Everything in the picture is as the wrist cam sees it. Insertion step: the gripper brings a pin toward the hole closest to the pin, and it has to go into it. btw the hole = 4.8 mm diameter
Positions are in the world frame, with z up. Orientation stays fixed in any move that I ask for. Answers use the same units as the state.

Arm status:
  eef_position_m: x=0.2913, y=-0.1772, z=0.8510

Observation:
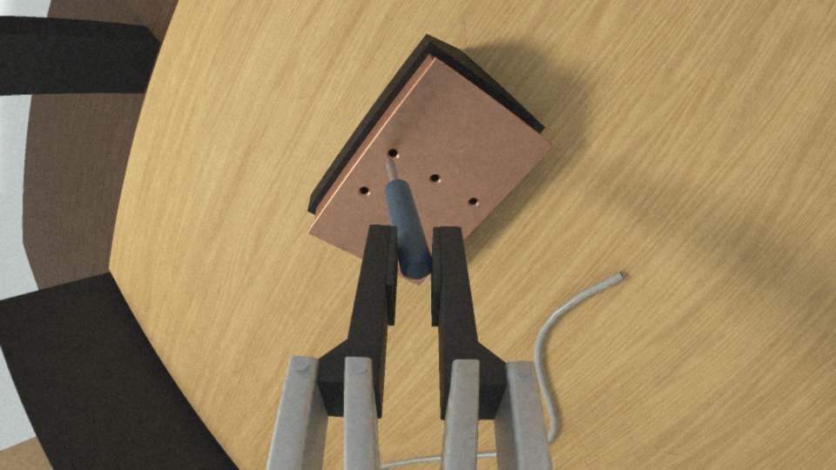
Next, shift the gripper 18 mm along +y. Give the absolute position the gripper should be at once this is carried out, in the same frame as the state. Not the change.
x=0.2913, y=-0.1592, z=0.8510
